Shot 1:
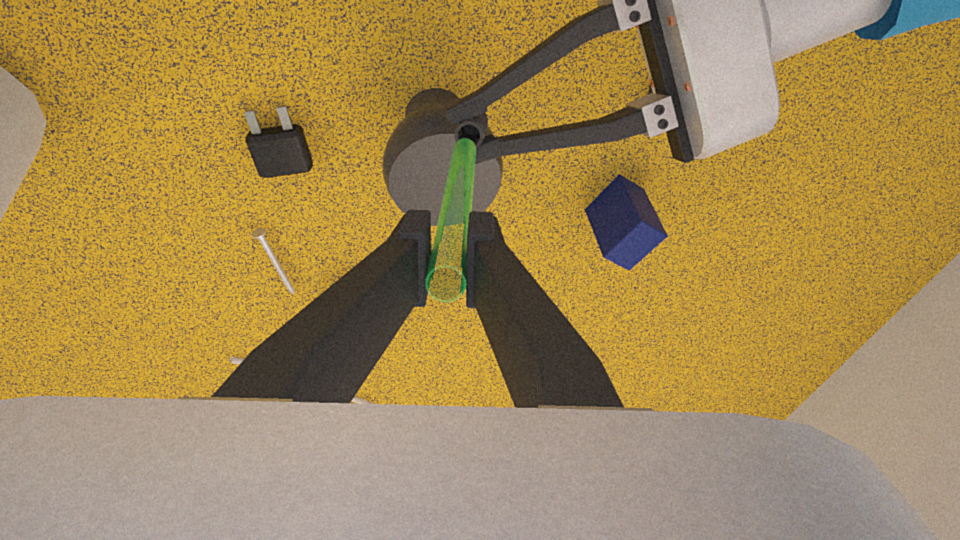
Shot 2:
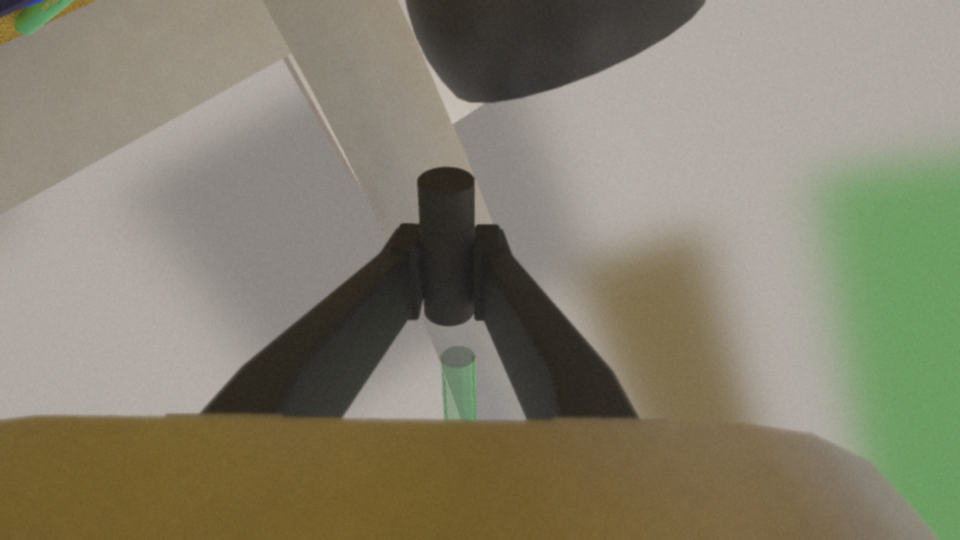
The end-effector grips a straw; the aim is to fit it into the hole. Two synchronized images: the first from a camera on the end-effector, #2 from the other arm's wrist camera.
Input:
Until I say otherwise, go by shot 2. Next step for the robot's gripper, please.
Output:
Swing the straw's rear end 3° away from the camera, pivoting on its tip. Shift the straw 2.3 mm left and 1.0 mm toward the camera. Then slide it straight in.
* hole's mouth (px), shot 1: [468, 136]
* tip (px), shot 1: [464, 149]
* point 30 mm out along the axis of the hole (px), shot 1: [463, 149]
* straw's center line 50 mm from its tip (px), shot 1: [461, 176]
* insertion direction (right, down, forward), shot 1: [0.07, -0.39, 0.92]
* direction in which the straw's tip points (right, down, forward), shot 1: [0.01, -0.40, 0.92]
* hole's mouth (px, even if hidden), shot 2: [449, 309]
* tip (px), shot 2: [457, 356]
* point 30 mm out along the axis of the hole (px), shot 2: [451, 382]
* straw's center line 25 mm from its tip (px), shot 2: [460, 414]
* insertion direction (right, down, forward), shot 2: [0.01, -0.81, -0.59]
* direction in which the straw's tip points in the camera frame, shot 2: [-0.01, -0.84, -0.54]
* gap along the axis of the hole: 19.9 mm
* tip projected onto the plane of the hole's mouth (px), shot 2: [457, 307]
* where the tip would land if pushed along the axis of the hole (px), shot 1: [468, 140]

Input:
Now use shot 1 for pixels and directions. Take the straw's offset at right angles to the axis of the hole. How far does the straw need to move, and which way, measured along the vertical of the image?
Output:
2.5 mm toward the top

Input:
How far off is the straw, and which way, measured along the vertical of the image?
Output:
2.5 mm toward the bottom
